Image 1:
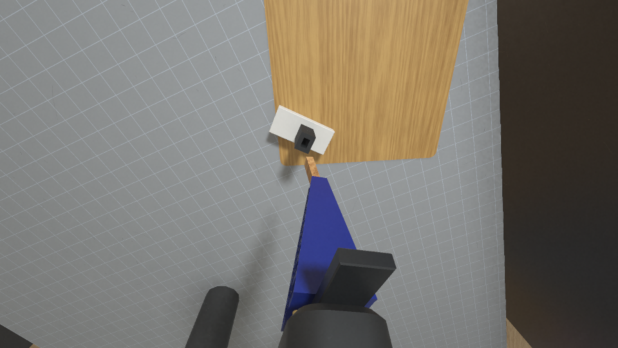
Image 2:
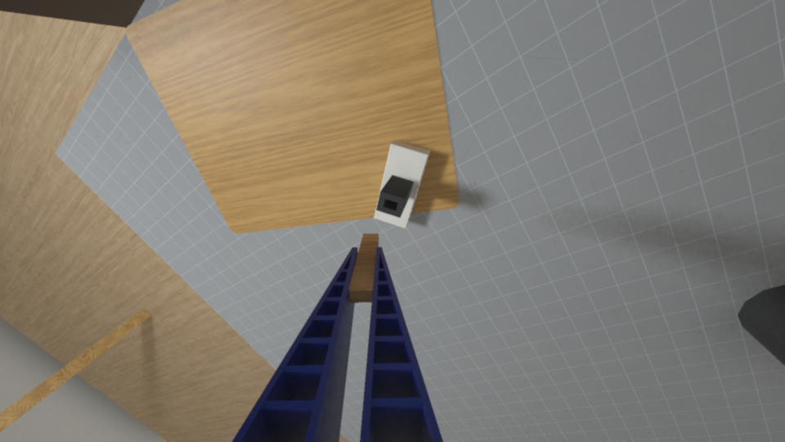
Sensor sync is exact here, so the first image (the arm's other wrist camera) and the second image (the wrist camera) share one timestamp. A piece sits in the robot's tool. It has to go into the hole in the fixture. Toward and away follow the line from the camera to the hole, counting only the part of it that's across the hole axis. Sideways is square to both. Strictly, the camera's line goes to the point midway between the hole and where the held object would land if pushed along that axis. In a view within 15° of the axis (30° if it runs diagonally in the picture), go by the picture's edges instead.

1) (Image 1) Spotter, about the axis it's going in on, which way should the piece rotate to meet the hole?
Clockwise

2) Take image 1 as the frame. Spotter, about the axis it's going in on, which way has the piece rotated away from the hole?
Counterclockwise

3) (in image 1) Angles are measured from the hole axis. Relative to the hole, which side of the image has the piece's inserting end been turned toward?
Left

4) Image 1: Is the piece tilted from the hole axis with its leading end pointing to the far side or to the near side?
Near side

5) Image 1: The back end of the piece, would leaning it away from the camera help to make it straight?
No
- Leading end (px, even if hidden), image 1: (308, 161)
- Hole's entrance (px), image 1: (305, 143)
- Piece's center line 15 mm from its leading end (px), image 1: (311, 170)
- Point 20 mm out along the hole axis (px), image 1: (305, 148)
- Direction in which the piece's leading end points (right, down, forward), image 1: [-0.19, -0.64, 0.75]
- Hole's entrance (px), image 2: (390, 204)
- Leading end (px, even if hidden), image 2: (371, 238)
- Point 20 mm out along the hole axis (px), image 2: (384, 214)
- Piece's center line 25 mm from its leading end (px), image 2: (368, 252)
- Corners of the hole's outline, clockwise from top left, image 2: (384, 198), (398, 202), (395, 211), (382, 206)
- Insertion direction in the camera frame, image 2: [0.22, -0.46, 0.86]
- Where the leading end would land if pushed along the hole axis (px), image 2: (390, 203)
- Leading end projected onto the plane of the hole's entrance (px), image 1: (306, 143)

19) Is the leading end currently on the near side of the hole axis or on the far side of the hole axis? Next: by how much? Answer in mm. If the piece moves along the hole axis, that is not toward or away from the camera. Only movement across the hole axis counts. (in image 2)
1.3 mm to the near side
